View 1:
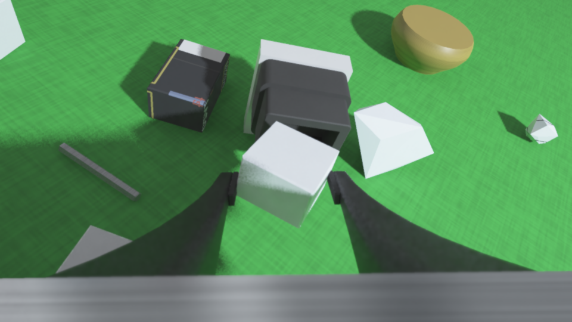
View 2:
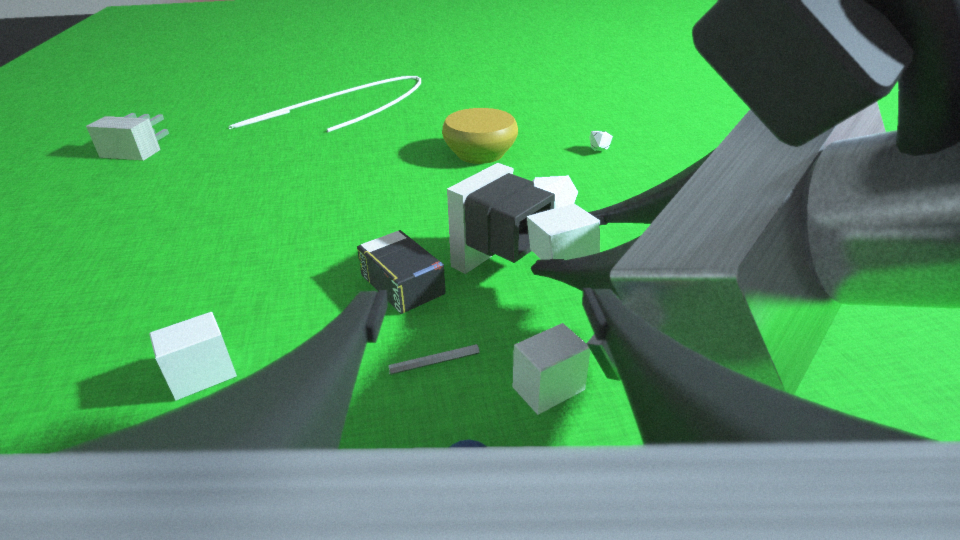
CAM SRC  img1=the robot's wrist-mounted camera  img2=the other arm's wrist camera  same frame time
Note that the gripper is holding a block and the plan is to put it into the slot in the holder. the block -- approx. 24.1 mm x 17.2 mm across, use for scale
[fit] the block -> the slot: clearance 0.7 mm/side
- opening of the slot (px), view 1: (300, 143)
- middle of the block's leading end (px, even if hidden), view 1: (301, 153)
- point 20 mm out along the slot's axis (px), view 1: (303, 185)
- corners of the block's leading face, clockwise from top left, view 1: (278, 122), (337, 150), (323, 183), (268, 156)
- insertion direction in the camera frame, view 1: [-0.01, -0.78, 0.63]
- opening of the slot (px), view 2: (534, 228)
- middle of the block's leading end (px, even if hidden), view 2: (551, 226)
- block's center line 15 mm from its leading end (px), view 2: (566, 237)
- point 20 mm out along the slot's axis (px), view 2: (569, 242)
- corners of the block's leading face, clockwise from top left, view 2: (527, 216), (572, 204), (574, 235), (530, 247)
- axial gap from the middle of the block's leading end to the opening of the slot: 11.0 mm
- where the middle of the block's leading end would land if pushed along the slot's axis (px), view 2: (532, 218)
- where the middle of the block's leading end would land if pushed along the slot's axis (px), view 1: (299, 131)
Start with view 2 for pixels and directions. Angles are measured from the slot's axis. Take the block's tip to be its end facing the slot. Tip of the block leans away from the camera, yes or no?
Yes
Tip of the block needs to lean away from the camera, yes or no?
No
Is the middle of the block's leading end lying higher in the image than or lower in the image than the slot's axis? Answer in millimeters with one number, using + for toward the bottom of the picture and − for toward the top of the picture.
-3.9
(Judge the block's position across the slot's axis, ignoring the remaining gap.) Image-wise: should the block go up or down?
Down
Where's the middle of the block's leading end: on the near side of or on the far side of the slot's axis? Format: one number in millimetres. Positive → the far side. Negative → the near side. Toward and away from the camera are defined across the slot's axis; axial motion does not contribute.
-5.5
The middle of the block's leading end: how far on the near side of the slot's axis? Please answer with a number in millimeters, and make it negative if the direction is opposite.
5.5
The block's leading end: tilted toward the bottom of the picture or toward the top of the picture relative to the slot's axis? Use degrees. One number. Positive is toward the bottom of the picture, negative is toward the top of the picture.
-9
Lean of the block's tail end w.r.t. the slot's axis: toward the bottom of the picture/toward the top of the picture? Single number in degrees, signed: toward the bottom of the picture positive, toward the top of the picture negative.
9
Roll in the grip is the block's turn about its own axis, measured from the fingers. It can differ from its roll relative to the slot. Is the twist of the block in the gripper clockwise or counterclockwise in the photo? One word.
clockwise
